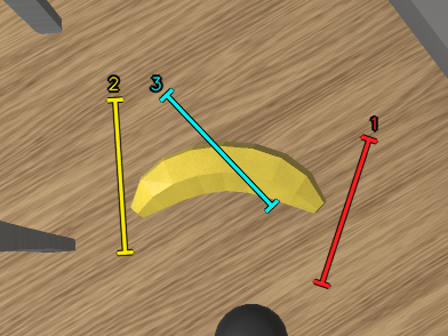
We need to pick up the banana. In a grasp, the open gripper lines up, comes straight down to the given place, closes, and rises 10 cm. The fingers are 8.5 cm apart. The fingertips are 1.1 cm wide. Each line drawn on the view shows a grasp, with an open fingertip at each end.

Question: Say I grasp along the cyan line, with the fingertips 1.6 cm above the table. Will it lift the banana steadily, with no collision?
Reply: No
